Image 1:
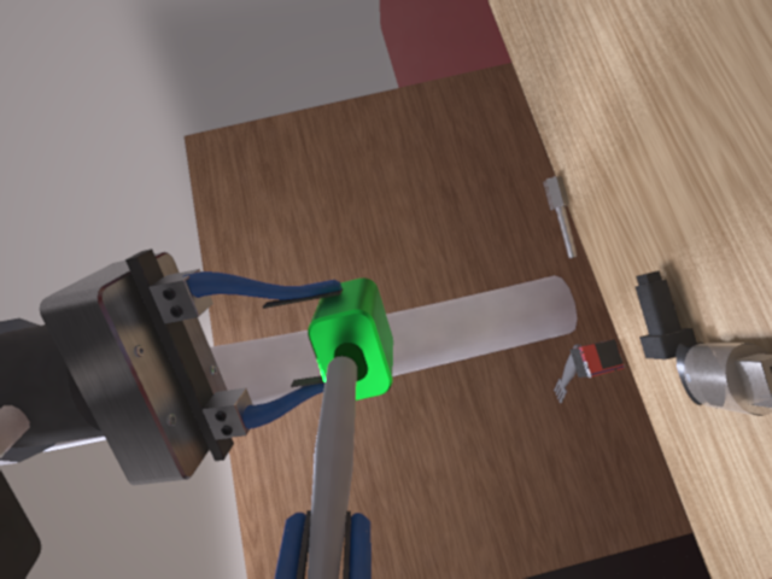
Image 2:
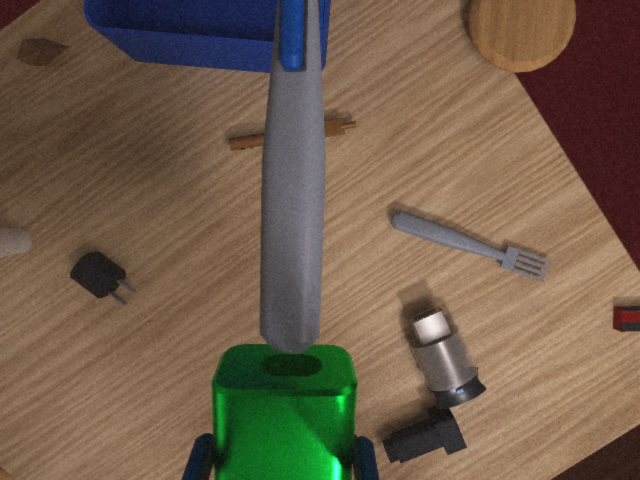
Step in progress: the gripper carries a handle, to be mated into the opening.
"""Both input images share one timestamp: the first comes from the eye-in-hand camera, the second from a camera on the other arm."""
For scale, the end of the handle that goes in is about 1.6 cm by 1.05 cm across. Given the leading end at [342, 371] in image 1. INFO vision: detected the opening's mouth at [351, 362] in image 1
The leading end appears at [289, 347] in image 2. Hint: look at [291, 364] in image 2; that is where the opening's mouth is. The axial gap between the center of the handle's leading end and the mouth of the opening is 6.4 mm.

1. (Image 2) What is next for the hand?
Swing the handle's back end 4° closer to the camera, pivoting on its leading end. Roll it 19° counterclockwise, as seen from its back end. Move the handle 0.6 mm right and 2.6 mm farther from the camera. Then guide it straight in.
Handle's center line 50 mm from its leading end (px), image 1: [333, 462]
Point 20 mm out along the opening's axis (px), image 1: [345, 391]
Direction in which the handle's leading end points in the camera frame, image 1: [-0.04, -0.34, 0.94]
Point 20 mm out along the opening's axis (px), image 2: [292, 295]
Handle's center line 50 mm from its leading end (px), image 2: [293, 154]
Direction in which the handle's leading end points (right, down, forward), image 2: [-0.04, 0.99, 0.16]
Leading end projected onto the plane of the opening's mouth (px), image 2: [288, 369]
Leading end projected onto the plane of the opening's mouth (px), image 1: [344, 362]

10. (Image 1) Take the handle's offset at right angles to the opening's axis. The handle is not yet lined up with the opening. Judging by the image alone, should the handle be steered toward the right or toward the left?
Toward the right

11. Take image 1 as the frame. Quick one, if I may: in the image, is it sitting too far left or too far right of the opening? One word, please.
left

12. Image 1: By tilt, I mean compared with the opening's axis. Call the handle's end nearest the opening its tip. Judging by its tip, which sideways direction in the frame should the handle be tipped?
Right

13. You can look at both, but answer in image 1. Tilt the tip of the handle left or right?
Right
